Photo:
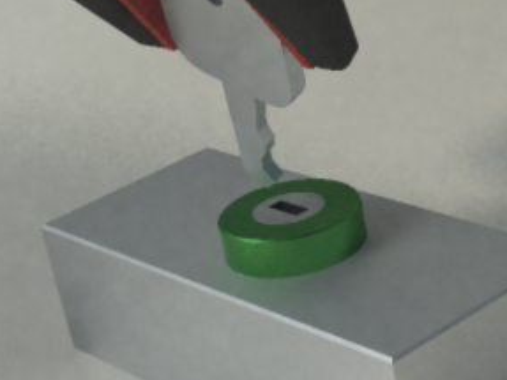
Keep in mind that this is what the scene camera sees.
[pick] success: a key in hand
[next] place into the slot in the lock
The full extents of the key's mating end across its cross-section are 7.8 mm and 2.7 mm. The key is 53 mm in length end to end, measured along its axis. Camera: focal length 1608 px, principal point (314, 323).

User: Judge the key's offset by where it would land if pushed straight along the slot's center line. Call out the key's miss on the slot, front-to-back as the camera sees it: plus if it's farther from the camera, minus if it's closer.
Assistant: -1.9 mm
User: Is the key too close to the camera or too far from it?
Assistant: Too close
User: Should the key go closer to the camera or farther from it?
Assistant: Farther
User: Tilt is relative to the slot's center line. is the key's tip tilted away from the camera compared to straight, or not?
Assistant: yes
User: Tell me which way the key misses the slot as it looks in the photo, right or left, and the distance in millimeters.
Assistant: Left, 2.9 millimeters
